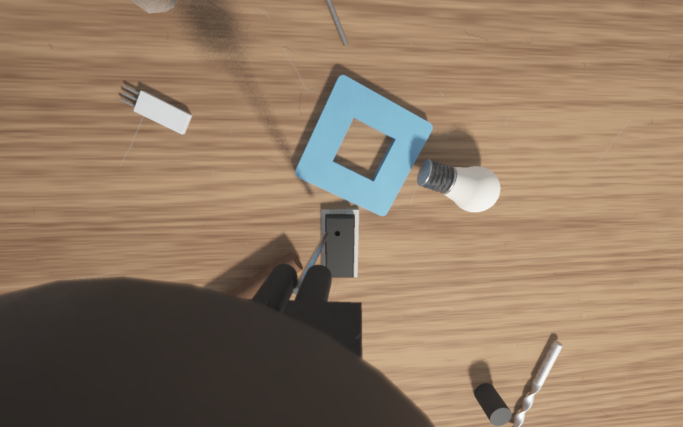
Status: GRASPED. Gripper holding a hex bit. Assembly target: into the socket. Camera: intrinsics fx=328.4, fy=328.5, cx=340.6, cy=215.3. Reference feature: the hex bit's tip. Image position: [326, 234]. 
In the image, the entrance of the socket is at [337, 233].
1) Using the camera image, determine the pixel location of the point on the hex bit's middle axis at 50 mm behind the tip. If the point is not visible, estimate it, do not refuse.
[310, 263]
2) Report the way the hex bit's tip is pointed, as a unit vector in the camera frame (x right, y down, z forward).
[0.09, -0.20, 0.98]
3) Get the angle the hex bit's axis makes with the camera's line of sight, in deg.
17 deg
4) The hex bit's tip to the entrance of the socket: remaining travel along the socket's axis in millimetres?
11.0 mm
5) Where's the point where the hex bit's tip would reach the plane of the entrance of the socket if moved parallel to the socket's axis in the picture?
[326, 228]
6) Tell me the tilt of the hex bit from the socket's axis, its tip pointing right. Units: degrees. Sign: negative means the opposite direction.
+6
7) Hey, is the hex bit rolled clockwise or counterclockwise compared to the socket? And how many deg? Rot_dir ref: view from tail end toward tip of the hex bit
Can't tell exactly from this view: somewhere between 30 deg clockwise and 17 deg counterclockwise. I'd look again from closer, or from another side.
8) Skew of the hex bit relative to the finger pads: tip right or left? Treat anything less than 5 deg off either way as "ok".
ok
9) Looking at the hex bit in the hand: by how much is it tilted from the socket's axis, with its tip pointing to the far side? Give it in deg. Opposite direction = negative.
+4
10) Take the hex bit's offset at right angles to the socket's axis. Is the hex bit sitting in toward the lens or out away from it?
in
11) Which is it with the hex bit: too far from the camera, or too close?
Too close to the camera, 2.9 mm.
